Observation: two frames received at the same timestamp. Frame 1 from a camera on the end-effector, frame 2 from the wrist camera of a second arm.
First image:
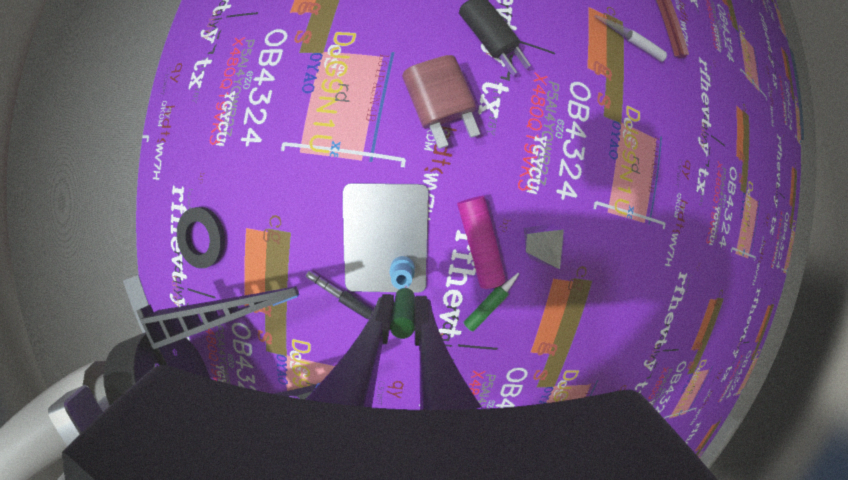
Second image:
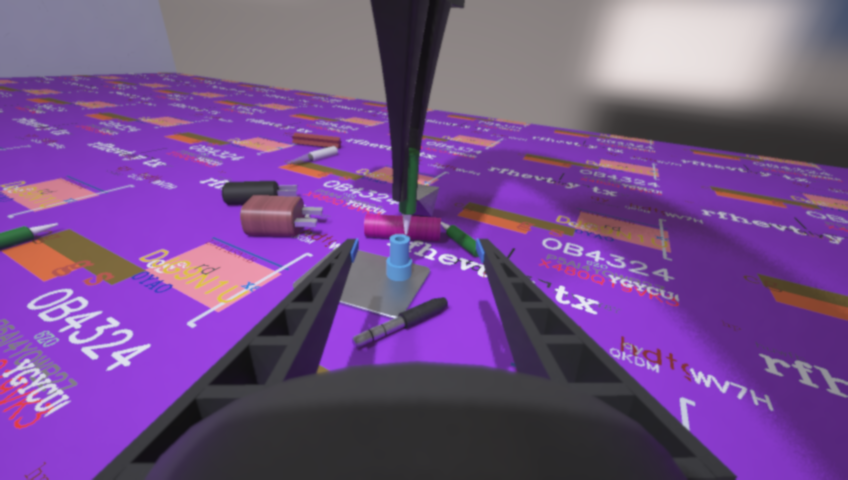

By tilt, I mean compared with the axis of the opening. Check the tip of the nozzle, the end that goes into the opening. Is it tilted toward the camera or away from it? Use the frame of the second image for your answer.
Away from it

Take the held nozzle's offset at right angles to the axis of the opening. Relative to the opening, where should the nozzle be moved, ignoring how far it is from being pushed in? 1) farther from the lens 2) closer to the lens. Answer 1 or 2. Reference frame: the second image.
2

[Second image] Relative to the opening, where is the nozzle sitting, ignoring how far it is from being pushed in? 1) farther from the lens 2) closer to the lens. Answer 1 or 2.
1

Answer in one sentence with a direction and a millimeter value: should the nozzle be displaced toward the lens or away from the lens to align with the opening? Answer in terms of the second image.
It should be displaced 1 mm toward the lens.

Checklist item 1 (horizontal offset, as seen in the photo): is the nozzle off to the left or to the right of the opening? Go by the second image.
Right

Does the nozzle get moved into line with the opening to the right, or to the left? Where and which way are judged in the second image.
left
